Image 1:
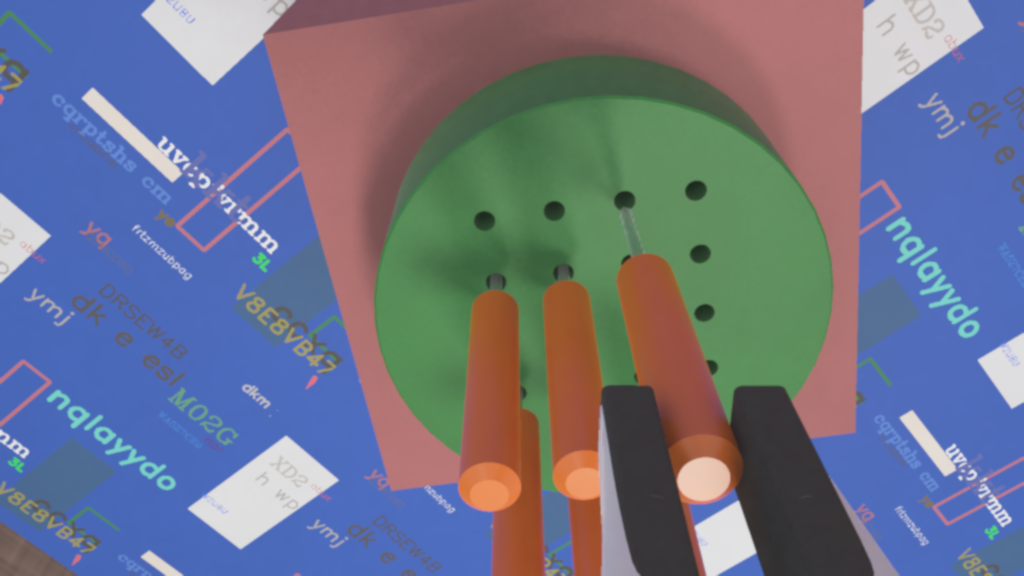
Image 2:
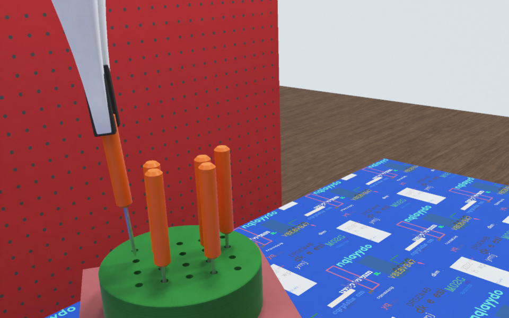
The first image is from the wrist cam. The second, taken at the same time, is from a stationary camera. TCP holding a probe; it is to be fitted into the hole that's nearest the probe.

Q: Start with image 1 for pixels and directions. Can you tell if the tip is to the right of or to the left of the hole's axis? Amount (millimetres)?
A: Left, 0.6 mm
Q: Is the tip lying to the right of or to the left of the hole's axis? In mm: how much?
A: Left, 0.6 mm
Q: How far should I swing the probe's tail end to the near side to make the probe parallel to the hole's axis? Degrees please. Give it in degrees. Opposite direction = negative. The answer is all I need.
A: -4
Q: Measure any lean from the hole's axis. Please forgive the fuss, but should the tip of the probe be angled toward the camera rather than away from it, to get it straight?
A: Yes
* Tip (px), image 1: (623, 207)
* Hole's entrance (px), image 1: (624, 200)
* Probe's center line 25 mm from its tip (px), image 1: (636, 249)
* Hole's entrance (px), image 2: (136, 261)
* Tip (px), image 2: (135, 256)
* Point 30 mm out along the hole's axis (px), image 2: (131, 220)
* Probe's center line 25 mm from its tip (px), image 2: (128, 223)
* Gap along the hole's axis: 3.6 mm
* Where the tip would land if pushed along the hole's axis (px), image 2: (136, 261)
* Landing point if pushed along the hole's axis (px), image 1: (622, 200)
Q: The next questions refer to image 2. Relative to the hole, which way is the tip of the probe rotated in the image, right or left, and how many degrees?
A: Right, 4 degrees
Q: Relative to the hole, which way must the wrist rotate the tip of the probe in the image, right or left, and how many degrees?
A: Left, 4 degrees
